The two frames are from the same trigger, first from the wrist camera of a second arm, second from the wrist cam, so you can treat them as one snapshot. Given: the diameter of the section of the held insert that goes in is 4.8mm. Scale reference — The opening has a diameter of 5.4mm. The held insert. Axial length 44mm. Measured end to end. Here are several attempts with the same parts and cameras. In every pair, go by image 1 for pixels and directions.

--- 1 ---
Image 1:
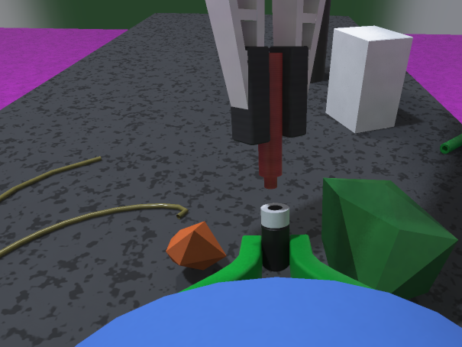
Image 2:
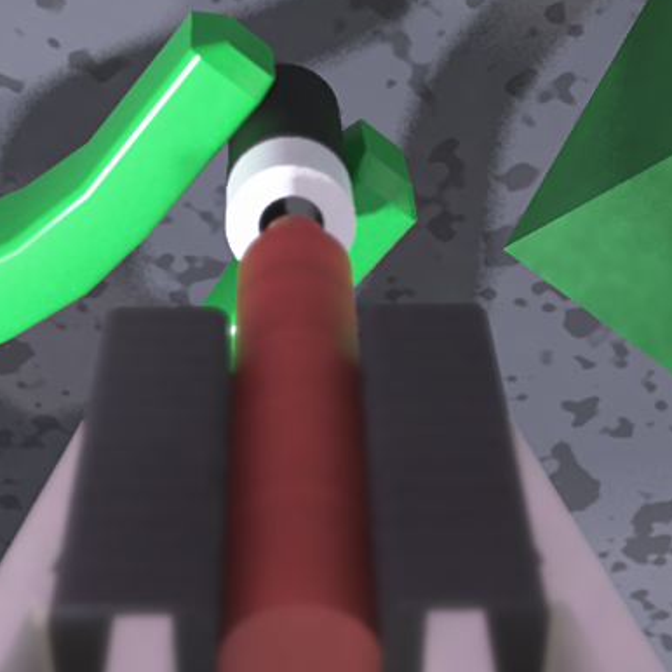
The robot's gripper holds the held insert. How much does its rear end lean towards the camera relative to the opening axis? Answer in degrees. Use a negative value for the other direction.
2.7

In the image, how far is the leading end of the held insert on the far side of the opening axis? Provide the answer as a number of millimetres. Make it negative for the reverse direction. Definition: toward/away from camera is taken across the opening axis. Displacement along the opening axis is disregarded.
1.8

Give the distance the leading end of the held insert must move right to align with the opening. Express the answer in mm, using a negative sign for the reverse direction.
1.4

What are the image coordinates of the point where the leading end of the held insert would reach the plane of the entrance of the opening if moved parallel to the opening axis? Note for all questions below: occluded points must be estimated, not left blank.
(271, 206)

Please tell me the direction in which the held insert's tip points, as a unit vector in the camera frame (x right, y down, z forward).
[0.01, 0.91, 0.41]

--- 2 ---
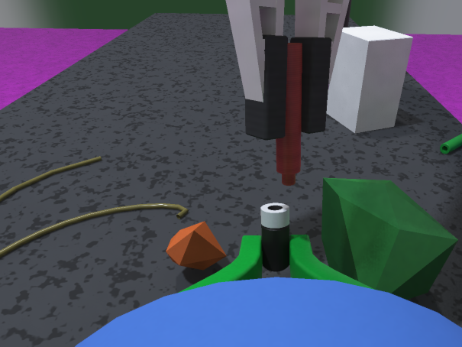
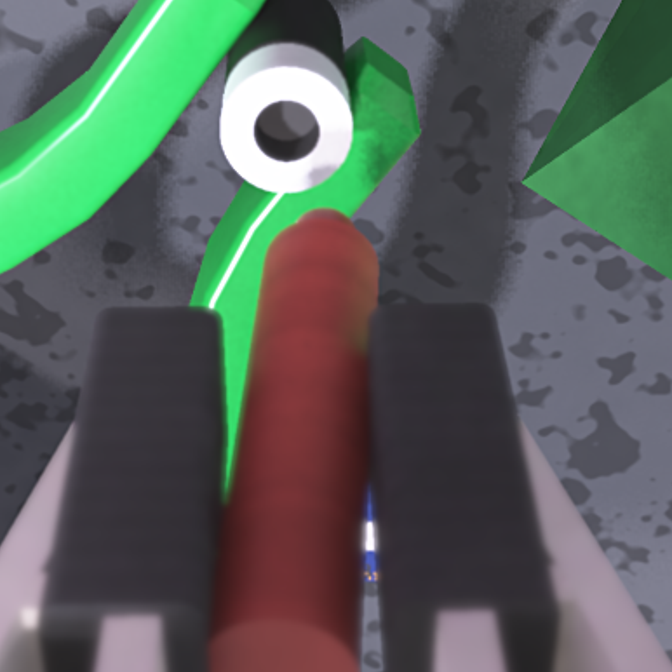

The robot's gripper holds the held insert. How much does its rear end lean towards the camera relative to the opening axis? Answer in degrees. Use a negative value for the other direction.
6.7

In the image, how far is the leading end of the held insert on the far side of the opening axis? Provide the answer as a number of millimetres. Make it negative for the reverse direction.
-1.6

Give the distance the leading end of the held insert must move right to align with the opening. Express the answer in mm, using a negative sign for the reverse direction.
-4.9

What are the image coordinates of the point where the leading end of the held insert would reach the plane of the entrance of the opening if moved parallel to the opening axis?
(288, 209)

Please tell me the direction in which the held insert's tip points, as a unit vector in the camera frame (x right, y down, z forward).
[0.02, 0.88, 0.47]

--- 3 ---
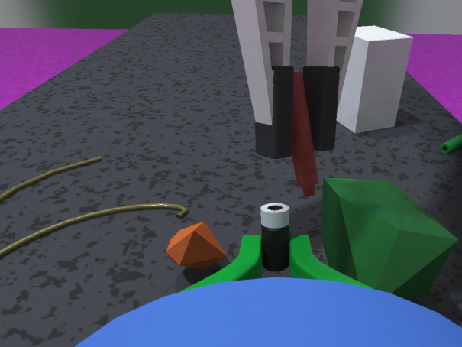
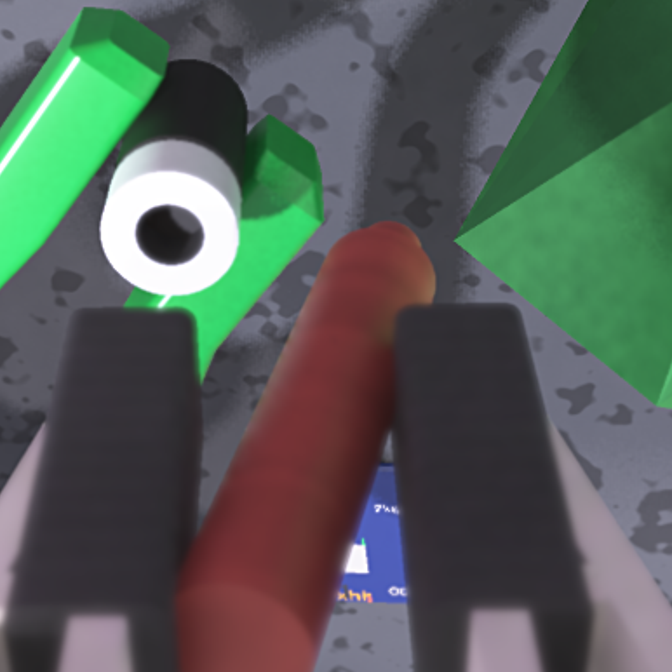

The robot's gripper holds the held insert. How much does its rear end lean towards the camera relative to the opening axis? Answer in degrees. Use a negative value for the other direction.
8.3

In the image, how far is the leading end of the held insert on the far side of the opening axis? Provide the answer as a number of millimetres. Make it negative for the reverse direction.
10.7

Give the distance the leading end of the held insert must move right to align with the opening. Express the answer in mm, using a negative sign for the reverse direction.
-13.0

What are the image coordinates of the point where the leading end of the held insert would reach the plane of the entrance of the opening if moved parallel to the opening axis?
(309, 198)

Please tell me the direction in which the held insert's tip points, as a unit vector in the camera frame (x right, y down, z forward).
[0.20, 0.85, 0.48]

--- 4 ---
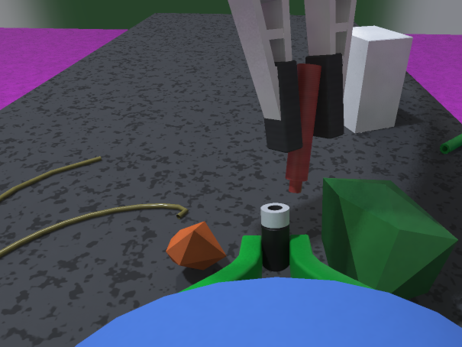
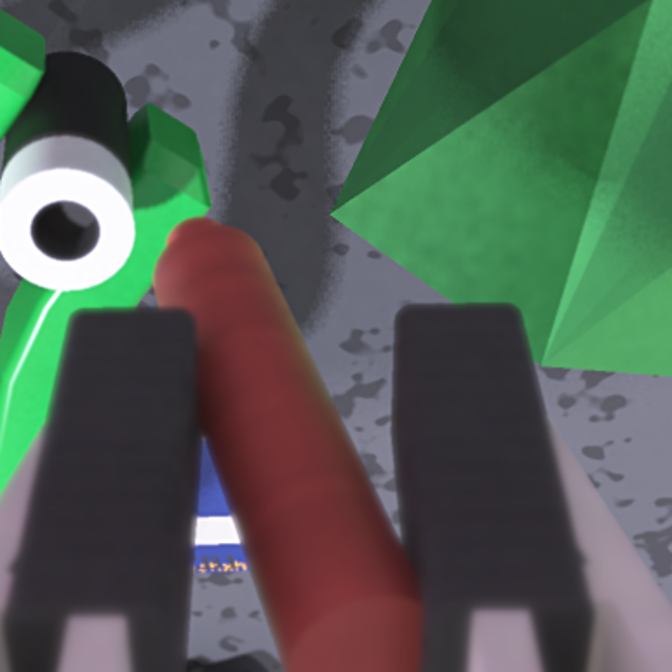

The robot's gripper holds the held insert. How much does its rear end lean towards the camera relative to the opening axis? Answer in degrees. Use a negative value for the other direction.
-4.7

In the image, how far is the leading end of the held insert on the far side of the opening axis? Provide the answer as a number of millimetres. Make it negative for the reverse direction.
6.5

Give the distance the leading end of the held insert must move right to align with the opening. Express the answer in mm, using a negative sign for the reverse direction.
-7.4

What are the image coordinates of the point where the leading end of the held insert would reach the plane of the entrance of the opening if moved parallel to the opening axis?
(294, 201)

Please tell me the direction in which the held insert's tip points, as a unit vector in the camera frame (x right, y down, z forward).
[-0.10, 0.95, 0.29]
